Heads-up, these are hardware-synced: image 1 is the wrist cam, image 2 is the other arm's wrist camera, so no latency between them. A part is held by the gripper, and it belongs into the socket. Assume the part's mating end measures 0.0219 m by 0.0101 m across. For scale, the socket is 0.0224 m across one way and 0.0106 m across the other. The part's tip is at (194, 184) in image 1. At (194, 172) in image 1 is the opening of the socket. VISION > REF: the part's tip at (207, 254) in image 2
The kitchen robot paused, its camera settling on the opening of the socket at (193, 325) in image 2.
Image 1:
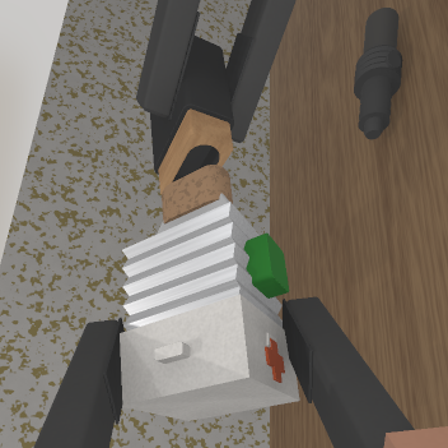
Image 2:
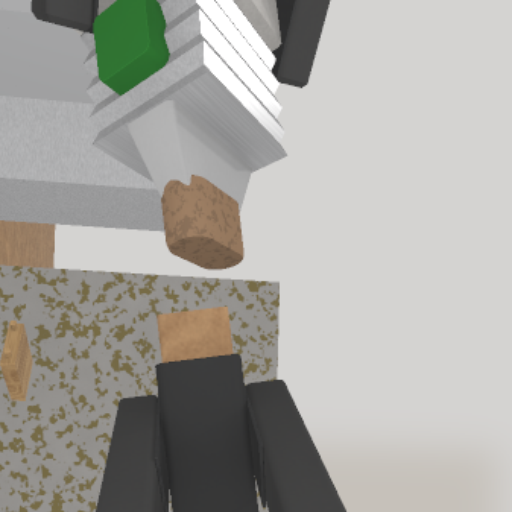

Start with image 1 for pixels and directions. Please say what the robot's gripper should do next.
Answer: Tilt the part's back end 2 degrees toward the viewer, pivoting on its tip. Turn it 33 degrees anticlockwise, as seen from its back end. Shift the part 0.0085 m away from the viewer. Then guide it straight in.
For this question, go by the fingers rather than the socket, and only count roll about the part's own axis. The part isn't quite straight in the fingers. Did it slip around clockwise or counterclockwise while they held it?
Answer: It slipped around counterclockwise, 28 degrees.
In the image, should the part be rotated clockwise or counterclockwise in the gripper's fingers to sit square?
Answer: clockwise
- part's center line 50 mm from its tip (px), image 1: (208, 343)
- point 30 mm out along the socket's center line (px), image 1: (203, 250)
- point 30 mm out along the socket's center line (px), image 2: (178, 191)
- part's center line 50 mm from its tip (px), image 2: (180, 24)
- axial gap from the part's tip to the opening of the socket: 0.0128 m
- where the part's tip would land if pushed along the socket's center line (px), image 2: (214, 314)
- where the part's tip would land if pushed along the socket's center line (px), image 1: (191, 151)
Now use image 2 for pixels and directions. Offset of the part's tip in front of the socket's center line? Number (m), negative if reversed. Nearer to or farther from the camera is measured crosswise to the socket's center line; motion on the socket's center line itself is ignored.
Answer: 0.0070
